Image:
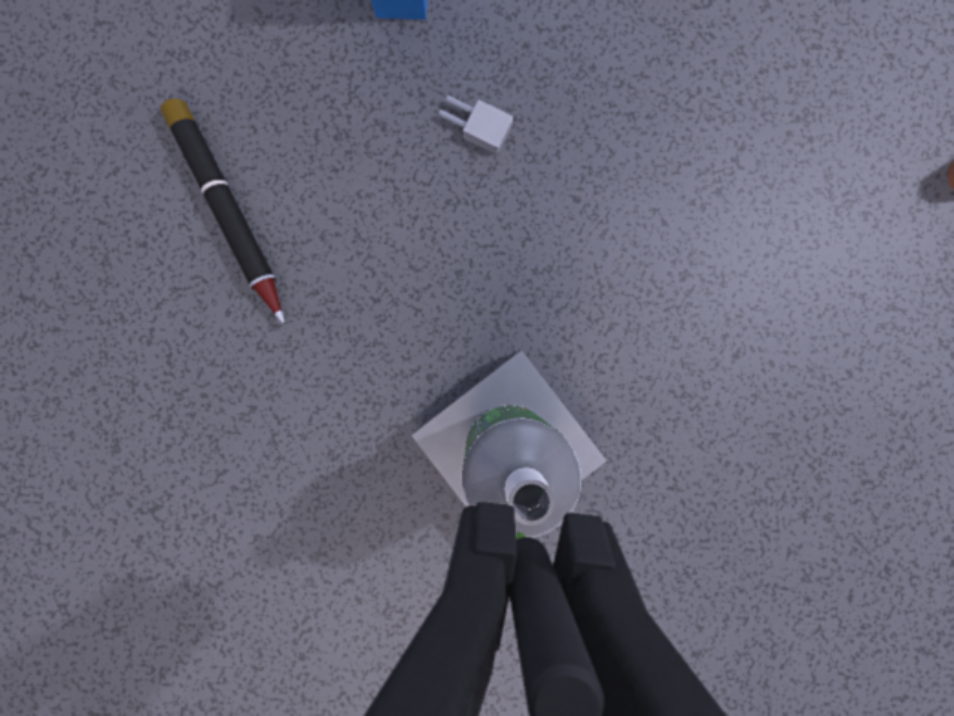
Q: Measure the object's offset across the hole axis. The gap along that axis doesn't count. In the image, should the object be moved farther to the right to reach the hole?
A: Yes
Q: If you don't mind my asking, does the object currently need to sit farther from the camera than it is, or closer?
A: closer
